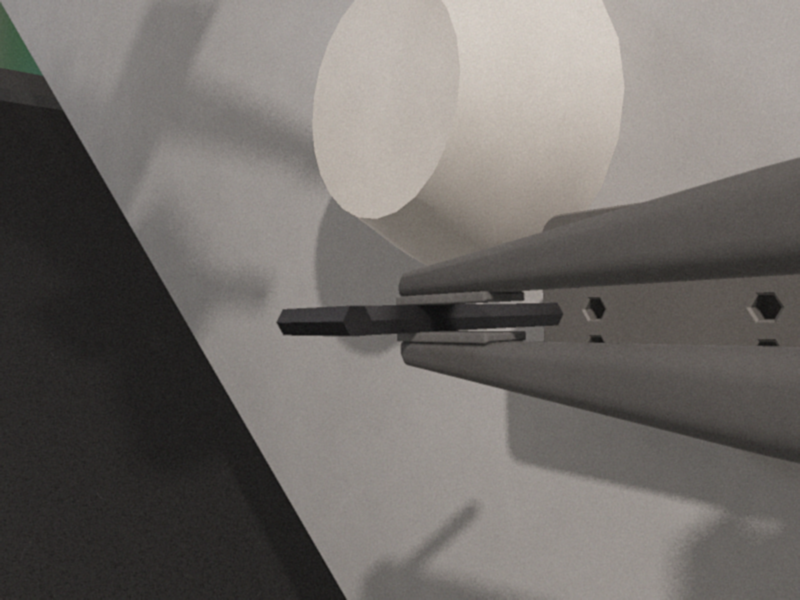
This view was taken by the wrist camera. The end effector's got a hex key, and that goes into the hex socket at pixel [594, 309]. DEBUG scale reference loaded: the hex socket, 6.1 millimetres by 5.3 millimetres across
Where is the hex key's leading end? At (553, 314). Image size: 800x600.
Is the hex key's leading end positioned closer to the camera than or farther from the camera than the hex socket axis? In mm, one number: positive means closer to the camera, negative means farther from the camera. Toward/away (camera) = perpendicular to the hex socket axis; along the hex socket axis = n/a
10.4
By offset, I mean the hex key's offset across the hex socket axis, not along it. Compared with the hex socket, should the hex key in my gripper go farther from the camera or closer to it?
It should go farther from the camera.
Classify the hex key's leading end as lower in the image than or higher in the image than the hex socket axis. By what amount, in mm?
lower, 0.6 mm
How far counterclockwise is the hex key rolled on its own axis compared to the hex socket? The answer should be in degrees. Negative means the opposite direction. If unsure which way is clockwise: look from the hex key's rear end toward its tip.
1
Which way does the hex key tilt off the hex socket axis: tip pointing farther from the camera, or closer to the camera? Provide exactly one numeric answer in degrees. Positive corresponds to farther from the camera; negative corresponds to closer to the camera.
-1
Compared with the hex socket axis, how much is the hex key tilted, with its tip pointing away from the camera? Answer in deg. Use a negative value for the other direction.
-1
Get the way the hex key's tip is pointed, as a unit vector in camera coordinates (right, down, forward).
[0.77, -0.01, 0.63]
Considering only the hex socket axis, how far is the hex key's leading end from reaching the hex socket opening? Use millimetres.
31.8 mm
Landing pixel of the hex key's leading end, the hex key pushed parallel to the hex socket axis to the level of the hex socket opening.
(631, 309)
